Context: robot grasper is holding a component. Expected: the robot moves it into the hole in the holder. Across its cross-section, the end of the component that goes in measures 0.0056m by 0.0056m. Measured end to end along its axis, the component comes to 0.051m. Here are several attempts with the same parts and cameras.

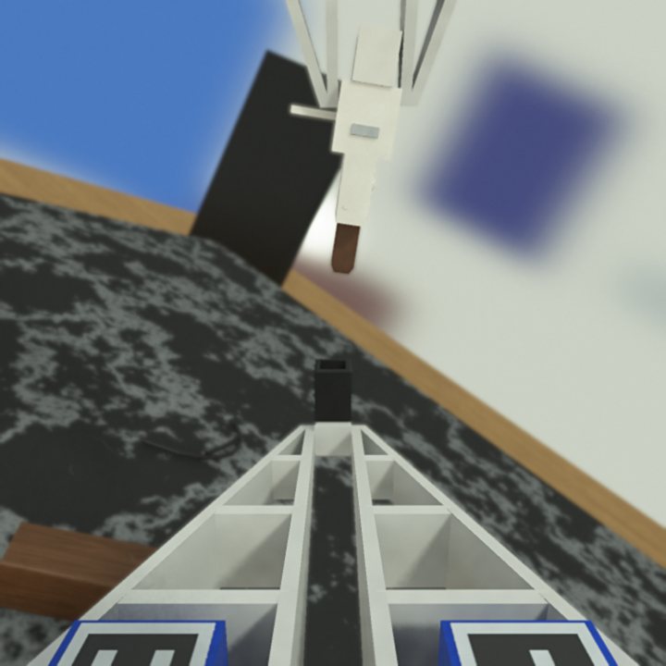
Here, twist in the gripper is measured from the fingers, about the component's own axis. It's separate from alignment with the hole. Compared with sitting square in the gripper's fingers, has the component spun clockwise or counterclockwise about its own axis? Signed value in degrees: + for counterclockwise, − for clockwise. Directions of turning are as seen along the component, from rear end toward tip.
0
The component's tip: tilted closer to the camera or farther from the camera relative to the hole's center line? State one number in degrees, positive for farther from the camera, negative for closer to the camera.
4
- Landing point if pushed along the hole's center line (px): (340, 360)

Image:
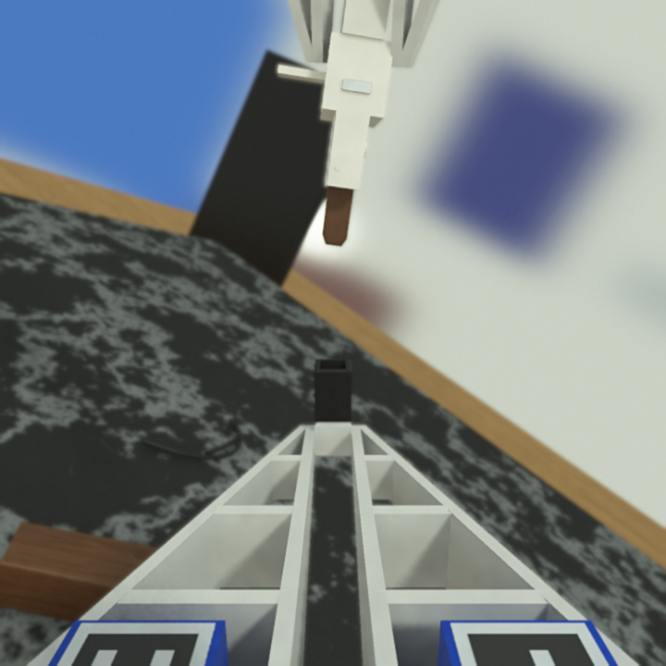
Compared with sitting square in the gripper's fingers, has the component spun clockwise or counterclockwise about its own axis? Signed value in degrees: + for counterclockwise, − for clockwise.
22
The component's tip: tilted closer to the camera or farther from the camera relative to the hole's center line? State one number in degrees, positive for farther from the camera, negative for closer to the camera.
-2
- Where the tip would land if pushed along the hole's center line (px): (332, 368)

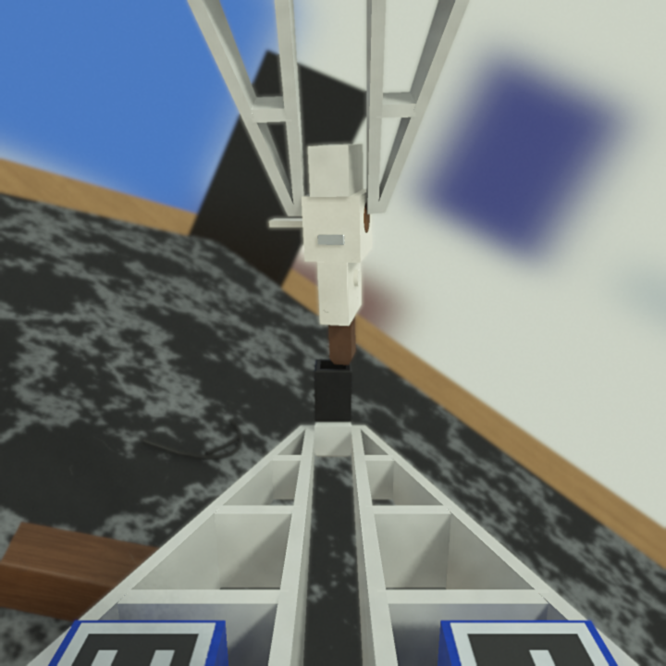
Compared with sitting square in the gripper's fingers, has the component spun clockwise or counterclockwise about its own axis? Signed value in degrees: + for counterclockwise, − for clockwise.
-14
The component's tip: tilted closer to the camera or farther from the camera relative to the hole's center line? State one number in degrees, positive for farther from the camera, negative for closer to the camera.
4
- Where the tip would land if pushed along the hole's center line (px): (343, 364)

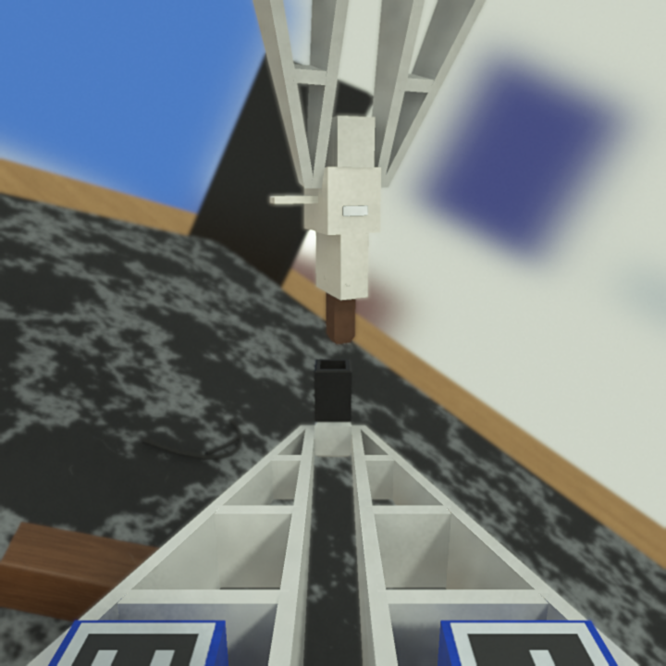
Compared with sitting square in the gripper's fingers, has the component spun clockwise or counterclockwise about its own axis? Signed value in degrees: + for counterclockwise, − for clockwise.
0
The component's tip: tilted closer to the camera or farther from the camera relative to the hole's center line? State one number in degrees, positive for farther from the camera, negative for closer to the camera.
0
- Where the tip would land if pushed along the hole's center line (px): (340, 364)

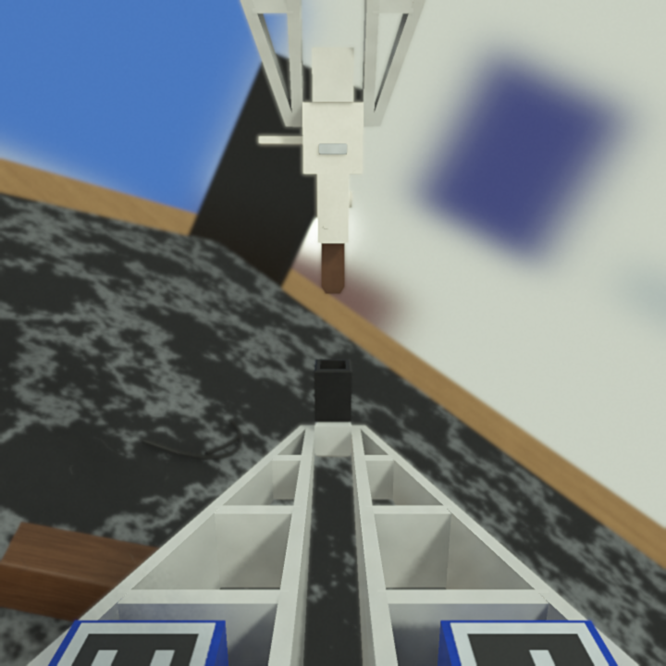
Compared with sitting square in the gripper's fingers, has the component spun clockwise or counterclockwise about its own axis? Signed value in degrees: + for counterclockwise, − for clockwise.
0
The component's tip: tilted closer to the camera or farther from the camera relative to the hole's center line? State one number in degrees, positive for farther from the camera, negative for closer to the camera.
0
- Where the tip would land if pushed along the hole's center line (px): (333, 364)
